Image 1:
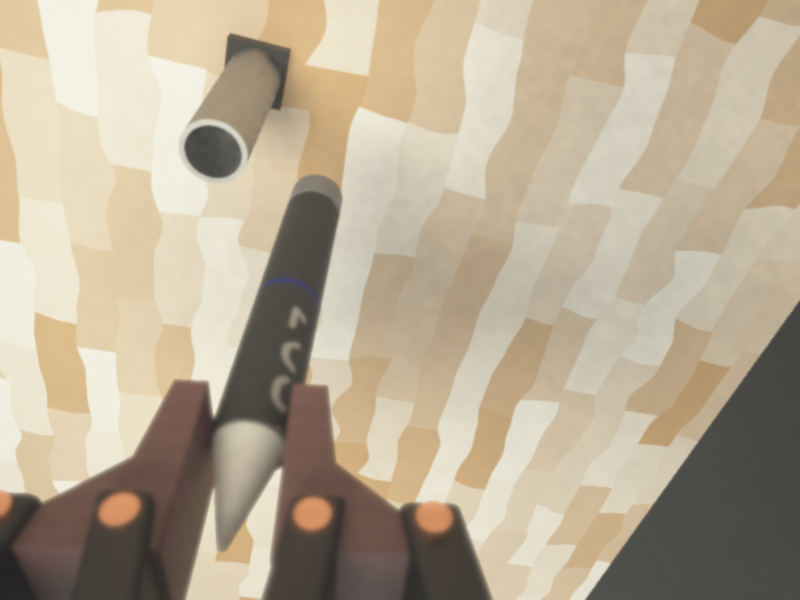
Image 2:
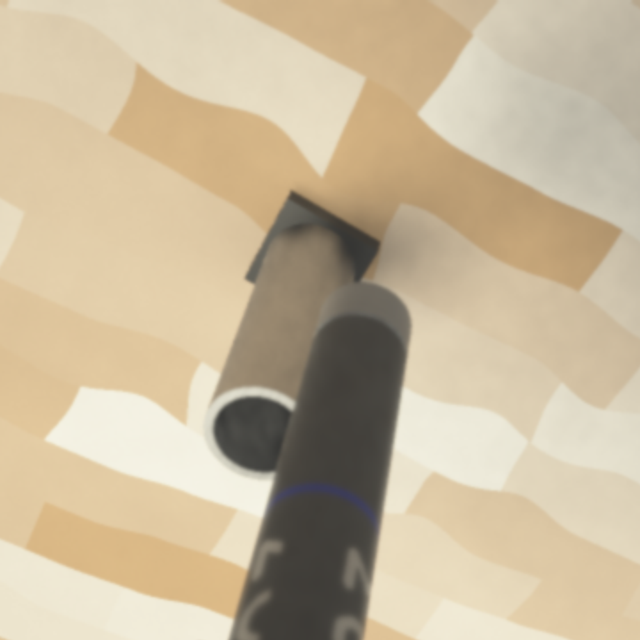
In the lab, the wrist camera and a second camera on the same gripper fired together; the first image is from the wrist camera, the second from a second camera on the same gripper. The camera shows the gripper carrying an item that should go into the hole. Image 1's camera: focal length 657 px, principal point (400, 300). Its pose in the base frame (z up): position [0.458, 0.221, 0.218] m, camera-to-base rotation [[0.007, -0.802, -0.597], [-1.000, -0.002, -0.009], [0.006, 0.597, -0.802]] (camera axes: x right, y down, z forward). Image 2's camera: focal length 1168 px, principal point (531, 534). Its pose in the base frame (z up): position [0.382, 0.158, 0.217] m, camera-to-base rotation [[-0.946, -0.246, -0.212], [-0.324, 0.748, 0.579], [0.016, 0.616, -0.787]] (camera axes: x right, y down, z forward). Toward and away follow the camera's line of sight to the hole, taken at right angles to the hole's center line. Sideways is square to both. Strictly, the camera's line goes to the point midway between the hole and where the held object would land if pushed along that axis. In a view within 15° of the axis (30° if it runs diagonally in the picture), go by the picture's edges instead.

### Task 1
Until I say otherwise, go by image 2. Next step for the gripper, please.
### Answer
Move the item 11.3 mm left and 26.3 mm farther from the camera. Then push it straight in.
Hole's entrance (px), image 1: (213, 152)
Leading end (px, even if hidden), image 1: (317, 195)
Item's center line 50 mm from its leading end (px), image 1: (286, 309)
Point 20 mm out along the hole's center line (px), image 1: (194, 188)
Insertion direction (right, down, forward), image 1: [-0.01, -0.60, 0.80]
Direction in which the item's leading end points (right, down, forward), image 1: [0.02, -0.59, 0.81]
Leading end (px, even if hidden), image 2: (366, 320)
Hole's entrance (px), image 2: (259, 435)
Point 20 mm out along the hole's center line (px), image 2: (236, 510)
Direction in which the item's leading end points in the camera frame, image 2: [0.00, -0.64, 0.77]
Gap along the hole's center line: 2.2 mm
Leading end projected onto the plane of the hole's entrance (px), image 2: (368, 313)
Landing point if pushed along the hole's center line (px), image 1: (318, 192)
